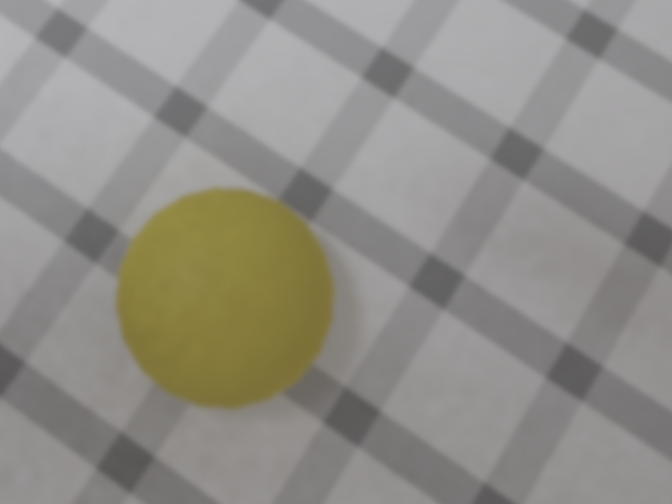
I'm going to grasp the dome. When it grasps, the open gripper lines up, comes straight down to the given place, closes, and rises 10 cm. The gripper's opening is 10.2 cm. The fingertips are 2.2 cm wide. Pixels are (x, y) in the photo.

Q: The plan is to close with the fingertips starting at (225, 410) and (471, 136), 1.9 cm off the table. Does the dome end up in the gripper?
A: No.
